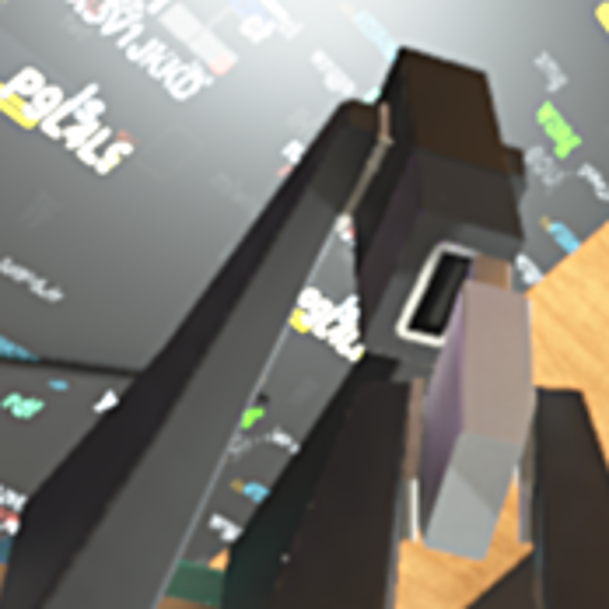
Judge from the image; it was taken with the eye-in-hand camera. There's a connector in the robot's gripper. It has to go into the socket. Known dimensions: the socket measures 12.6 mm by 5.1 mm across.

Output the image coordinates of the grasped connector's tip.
(478, 300)
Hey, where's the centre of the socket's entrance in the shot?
(441, 295)
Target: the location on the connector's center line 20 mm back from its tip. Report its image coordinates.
(475, 389)
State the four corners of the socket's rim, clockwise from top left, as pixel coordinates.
(442, 248), (481, 259), (441, 340), (403, 330)
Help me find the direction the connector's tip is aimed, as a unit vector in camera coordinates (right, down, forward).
[-0.02, -0.31, 0.95]
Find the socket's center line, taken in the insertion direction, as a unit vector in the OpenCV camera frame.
[-0.14, -0.45, 0.88]
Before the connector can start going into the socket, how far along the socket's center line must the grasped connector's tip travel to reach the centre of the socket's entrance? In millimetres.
2 mm
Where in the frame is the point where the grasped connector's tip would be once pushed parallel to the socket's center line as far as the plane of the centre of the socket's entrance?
(476, 288)
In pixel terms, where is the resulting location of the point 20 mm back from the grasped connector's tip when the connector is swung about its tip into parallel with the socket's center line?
(497, 411)
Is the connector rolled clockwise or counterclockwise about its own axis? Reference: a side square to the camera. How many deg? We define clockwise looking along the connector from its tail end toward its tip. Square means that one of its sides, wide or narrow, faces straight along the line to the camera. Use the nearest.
15° clockwise
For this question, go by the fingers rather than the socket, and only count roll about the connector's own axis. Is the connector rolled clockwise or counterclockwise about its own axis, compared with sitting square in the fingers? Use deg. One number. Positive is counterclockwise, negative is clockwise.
-15
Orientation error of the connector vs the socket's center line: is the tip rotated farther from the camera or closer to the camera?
Farther
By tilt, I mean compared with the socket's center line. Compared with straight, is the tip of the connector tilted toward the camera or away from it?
The tip is tilted 9° away from the camera.
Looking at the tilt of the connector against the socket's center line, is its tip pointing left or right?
Right
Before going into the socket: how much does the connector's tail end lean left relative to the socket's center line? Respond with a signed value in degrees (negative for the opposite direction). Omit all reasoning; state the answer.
6
